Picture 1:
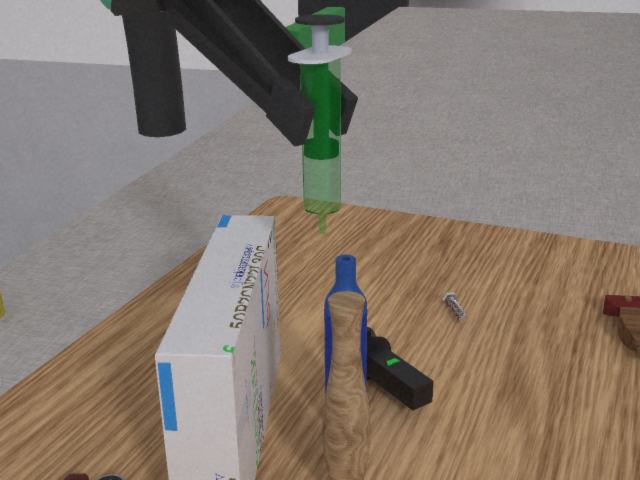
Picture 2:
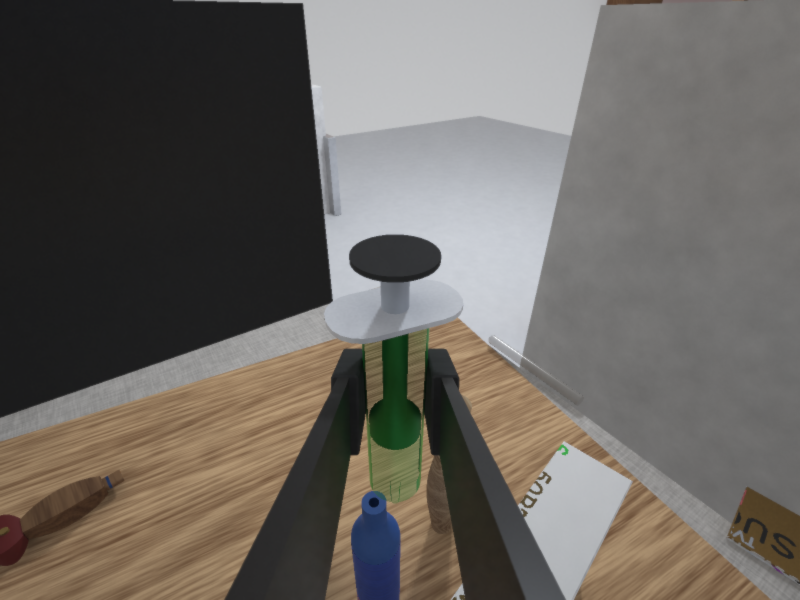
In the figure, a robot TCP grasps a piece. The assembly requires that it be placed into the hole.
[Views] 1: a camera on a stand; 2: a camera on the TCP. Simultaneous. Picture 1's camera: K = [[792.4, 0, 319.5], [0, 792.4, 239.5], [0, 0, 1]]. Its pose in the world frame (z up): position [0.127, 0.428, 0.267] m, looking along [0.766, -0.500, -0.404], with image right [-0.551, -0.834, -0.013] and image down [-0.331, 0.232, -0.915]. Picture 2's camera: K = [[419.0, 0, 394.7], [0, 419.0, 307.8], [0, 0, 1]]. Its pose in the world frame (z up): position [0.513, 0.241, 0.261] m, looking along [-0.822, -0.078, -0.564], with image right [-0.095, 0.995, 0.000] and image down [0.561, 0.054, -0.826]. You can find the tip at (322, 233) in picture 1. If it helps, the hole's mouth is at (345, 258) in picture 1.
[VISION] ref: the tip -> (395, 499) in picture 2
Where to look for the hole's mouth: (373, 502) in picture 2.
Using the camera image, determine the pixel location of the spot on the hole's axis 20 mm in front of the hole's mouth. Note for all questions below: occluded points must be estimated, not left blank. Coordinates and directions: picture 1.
(345, 221)

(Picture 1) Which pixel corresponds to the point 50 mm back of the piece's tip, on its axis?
(321, 134)

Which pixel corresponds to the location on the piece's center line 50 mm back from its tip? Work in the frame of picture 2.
(395, 407)

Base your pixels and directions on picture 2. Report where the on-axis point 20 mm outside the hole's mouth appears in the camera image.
(372, 472)

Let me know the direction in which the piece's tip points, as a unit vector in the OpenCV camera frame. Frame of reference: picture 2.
[0.00, 0.83, 0.56]

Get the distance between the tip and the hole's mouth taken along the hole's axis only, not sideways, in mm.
14.1 mm

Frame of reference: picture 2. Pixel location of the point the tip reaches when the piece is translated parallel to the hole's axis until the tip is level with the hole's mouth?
(395, 520)

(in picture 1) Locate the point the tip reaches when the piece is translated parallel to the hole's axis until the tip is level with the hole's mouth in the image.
(322, 258)

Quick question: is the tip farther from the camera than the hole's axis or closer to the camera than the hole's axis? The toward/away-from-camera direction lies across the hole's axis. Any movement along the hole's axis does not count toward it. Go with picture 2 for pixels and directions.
Closer

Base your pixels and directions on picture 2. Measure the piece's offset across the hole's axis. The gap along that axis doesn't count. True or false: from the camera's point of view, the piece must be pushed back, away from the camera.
True

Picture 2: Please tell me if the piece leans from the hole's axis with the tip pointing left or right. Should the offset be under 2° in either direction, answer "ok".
ok
